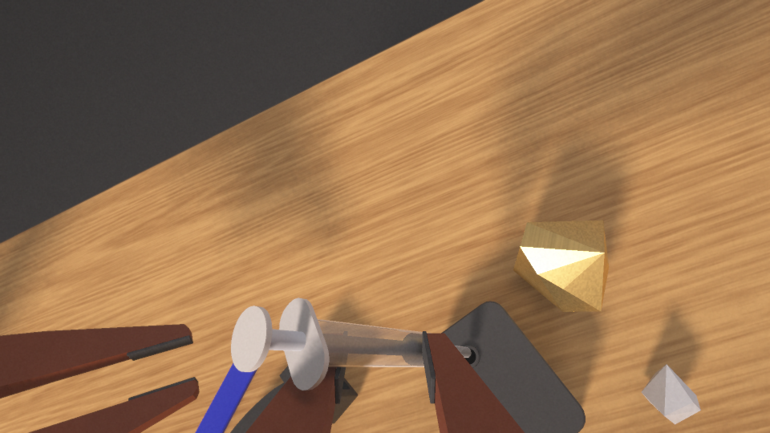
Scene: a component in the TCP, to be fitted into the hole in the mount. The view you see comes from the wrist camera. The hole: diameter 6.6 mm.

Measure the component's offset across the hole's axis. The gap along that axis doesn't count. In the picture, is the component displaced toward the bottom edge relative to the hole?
No
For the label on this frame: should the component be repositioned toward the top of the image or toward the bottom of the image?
Bottom
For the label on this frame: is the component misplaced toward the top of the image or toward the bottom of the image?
Top
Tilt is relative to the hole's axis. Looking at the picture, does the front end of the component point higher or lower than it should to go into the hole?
higher
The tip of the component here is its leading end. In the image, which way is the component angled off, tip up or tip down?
Tip up
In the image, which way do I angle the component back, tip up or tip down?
Tip down
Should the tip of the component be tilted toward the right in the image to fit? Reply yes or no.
no
